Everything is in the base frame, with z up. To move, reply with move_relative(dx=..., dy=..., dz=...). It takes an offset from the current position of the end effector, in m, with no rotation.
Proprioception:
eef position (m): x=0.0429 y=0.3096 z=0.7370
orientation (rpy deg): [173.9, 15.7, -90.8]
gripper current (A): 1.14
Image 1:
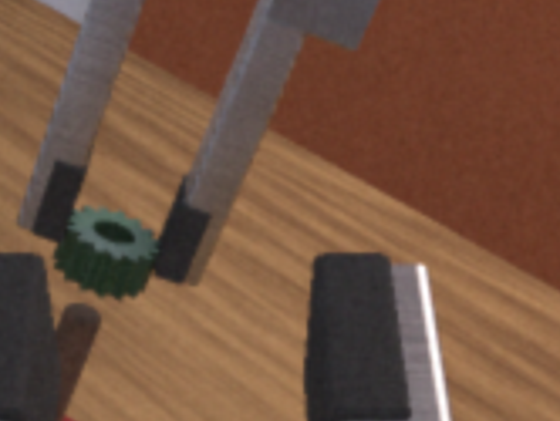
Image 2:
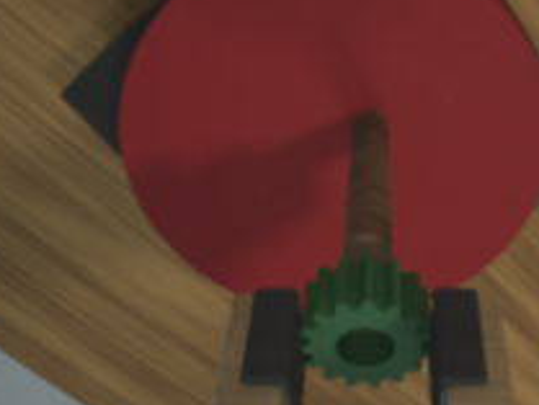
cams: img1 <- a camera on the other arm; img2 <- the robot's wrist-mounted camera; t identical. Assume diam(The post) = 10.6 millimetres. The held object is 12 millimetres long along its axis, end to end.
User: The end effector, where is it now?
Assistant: x=0.0429 y=0.3096 z=0.7370
